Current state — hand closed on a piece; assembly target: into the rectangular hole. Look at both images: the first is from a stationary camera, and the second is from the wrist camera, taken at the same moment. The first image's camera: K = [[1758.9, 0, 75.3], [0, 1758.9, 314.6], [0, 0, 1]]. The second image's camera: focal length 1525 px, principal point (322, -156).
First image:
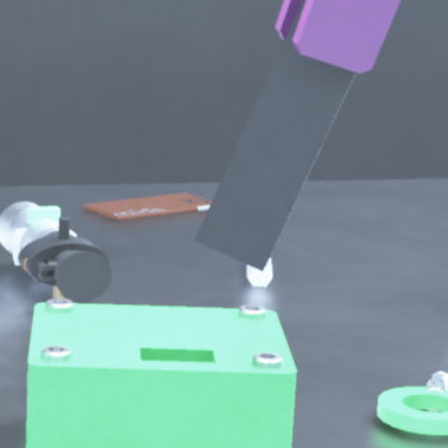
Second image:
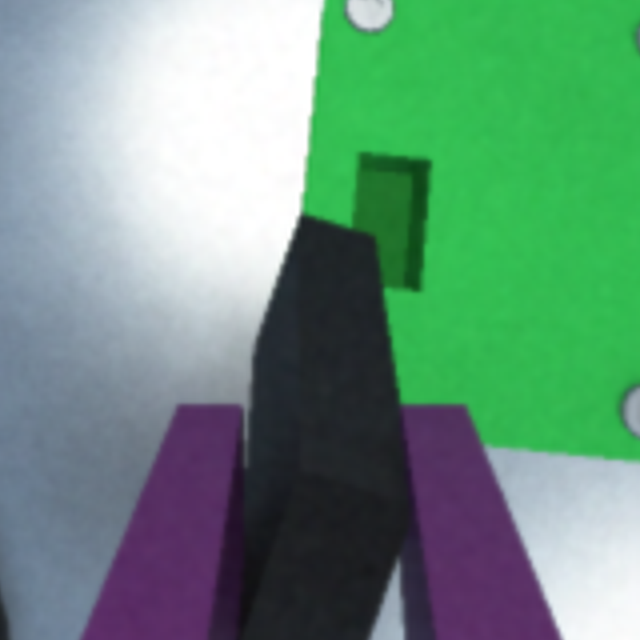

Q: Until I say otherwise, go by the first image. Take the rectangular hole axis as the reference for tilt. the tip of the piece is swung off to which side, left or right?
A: left

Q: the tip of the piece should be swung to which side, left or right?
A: right

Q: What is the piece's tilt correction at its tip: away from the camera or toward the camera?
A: The tip needs 3° away from the camera.

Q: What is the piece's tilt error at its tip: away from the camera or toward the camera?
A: The tip is off by 3° toward the camera.

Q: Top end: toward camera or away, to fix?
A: toward

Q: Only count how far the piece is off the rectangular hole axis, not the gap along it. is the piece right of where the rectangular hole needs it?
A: yes

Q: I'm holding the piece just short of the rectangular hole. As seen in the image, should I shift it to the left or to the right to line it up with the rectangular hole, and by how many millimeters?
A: To the left, 9.5 mm

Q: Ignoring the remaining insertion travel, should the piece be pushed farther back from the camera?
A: Yes.

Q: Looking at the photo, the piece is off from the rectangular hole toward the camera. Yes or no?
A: Yes
